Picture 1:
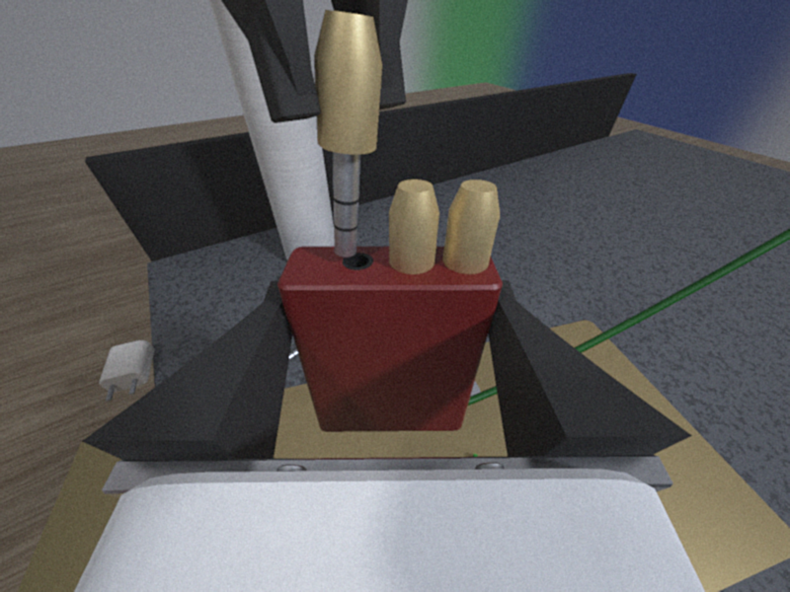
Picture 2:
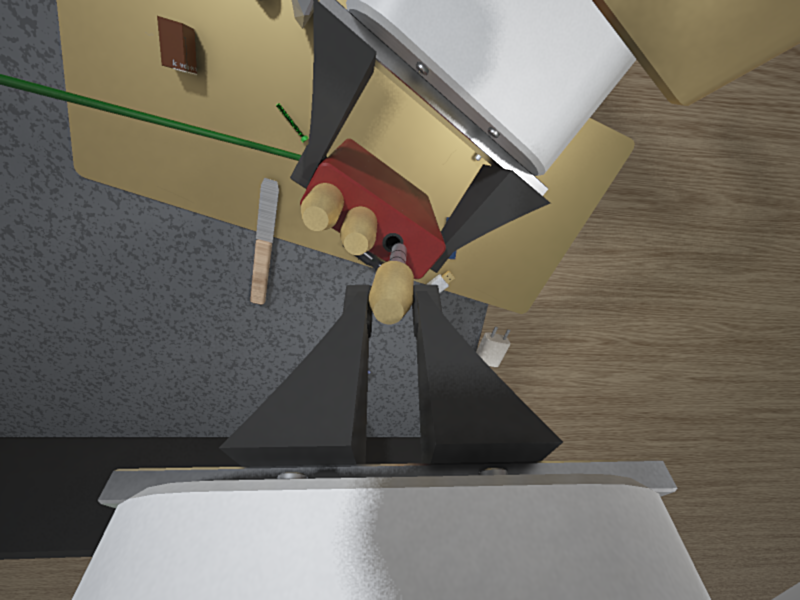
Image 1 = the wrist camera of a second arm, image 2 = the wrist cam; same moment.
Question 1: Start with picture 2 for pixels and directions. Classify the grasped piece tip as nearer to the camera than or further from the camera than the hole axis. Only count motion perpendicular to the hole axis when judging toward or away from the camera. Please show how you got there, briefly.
Picture 2: tip at (399, 249), hole at (392, 242)
Picture 1: tip at (345, 253), hole at (357, 261)
Let g be the gap along the axis, d the offset away from picture 2's camera, and s the offset to the right in picture 2
s ≈ 2.8 mm
In picture 2 it looks 2.9 mm out along the axis: 0.39 g + 0.92 d - 0.02 s = 2.9
In picture 1 it looks 2.5 mm out along the axis: 0.84 g + 0.48 d - 0.27 s = 2.5
Solving: g = 2.7 mm, d = 2.1 mm
Answer: further

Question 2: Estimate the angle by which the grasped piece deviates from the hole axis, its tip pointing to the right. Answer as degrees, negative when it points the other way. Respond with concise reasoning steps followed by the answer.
Tip at (399, 249)
50 mm back along its center line: (389, 307)
If it were straight, that would be at (402, 318)
The difference has a component of 12.9 px to the left
At about 3.37 px/mm, that's 12.9 / 3.37 = 3.8 mm
Its back end leans asin(3.8 / 50) = 4° that way, so its tip points to the right
Answer: 4

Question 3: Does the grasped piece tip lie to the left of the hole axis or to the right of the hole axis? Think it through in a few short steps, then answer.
Tip at (399, 249), hole at (392, 242)
Gap along the axis ≈ 2.7 mm
Pushed straight in, it lands at (399, 247)
Its miss has a component of 6.5 px to the right
Scale that way ≈ 2.29 px/mm
Offset = 6.5 / 2.29 = 2.8 mm
Answer: right

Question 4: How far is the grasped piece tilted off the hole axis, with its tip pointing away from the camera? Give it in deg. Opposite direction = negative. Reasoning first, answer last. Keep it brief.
If it were straight, the grasped piece would be seen about 24° from end-on
It's seen about 20° from end-on
Its back end leans 24 - 20 = 4° nearer to the camera, so its tip points further from the camera
Answer: 4
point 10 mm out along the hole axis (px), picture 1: (355, 231)
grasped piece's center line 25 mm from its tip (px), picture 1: (346, 166)
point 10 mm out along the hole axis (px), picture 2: (392, 252)
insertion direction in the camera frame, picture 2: [-0.02, -0.54, 0.84]
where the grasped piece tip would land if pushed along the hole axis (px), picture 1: (346, 261)
